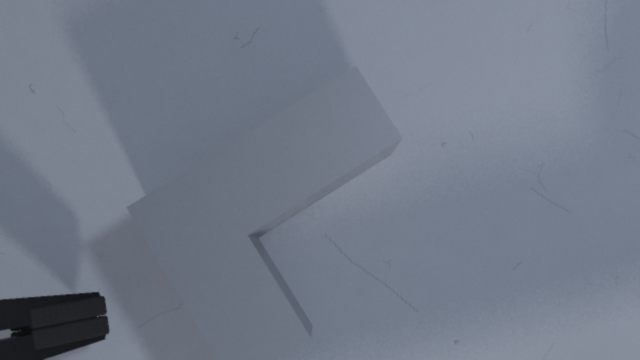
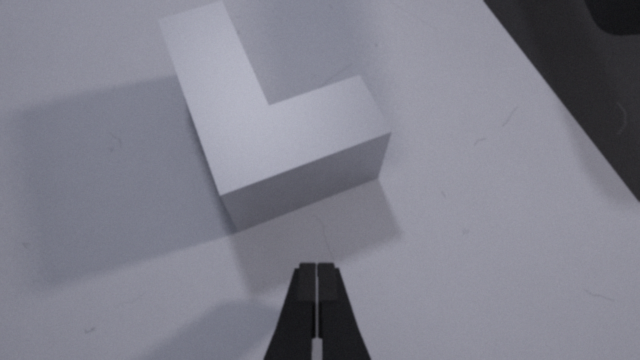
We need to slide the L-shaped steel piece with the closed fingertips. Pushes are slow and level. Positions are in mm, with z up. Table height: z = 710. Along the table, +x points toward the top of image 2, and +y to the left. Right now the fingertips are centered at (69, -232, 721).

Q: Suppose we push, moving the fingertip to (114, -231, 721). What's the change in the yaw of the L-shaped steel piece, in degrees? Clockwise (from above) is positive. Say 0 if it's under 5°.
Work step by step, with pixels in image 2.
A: The push goes from (316, 279) to (316, 157).
In image 2, it goes mostly up.
The center of mass is at (259, 124). Projected to the push's height, it's at (261, 133).
The push's line passes right of the center of mass.
Pushing up, right of the center of mass, turns it counterclockwise.
Answer: -15
